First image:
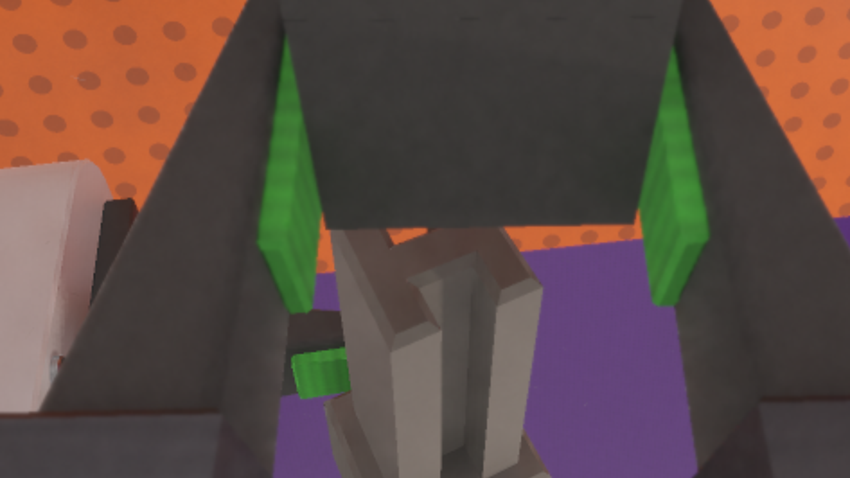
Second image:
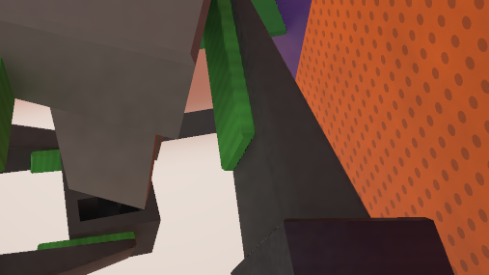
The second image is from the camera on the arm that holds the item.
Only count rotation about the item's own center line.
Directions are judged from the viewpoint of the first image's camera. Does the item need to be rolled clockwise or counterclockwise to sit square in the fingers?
clockwise
